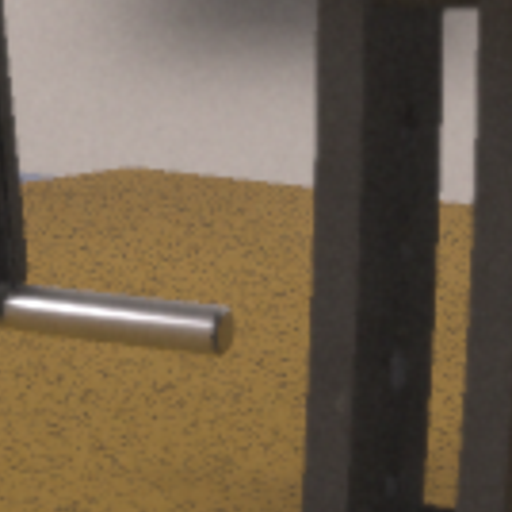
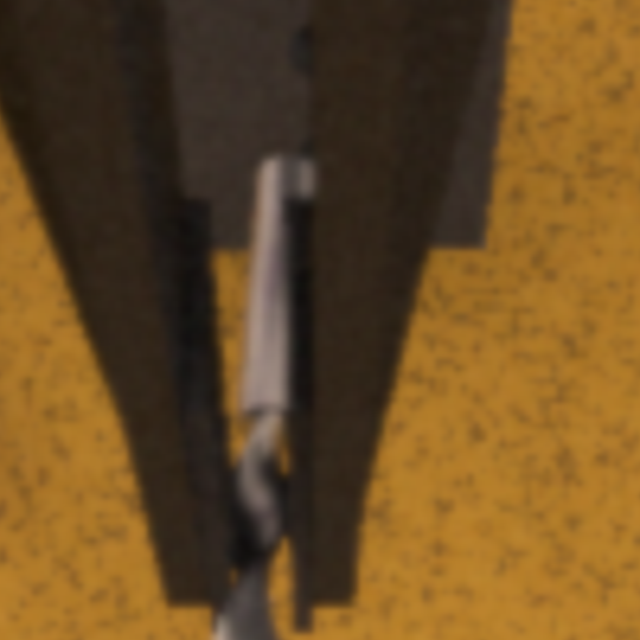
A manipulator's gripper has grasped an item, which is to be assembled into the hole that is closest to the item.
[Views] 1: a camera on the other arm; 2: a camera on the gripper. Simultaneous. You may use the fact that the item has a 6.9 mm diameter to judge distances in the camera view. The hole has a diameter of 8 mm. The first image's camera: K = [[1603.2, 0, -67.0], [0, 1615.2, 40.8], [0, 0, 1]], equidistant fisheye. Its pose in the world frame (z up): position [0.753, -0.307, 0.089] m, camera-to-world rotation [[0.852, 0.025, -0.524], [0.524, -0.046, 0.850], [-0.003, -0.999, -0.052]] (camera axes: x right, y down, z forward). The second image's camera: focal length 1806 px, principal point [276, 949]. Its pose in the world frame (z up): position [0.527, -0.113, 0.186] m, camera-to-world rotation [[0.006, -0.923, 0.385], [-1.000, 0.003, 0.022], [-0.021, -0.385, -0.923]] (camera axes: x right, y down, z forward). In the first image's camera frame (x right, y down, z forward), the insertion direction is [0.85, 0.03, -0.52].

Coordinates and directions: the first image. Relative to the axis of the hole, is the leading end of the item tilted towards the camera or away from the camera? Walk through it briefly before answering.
Leading end at [226, 331]
30 mm back along its center line: [35, 309]
If it were straight, that would be at [29, 309]
The difference has a component of 6.2 px away from the camera
At about 3.22 px/mm, that's 6.2 / 3.22 = 1.9 mm
Its back end leans asin(1.9 / 30) = 4° that way, so its leading end points towards the camera
So: Towards
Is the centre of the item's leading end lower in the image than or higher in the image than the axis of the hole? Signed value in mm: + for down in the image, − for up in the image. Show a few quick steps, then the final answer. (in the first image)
Leading end at [226, 331], hole at [356, 359]
Gap along the axis ≈ 19.4 mm
Pushed straight in, it lands at [365, 346]
Its miss has a component of 14.4 px up in the image
Scale that way ≈ 7.85 px/mm
Offset = 14.4 / 7.85 = 1.8 mm
So: -1.8
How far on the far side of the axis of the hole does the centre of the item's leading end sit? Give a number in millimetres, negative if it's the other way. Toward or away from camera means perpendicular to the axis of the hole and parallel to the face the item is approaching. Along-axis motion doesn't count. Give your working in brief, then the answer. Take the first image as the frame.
The first image: leading end at [226, 331], hole at [356, 359]
The second image: leading end at [289, 176], hole at [323, 50]
Let g be the gap along the axis, d the offset away from the first image's camera, and s the offset downward in the first image
s ≈ -1.8 mm
In the first image it looks 17.8 mm out along the axis: 0.96 g - 0.27 d = 17.8
In the second image it looks -3.6 mm across the axis (right is positive): -0.97 d + 0.24 s = -3.6
Solving: g = 19.5 mm, d = 3.3 mm
So: +3.3
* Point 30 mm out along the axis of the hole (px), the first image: [143, 336]
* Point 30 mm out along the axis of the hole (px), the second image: [324, 259]
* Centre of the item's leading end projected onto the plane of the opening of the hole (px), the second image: [290, 43]
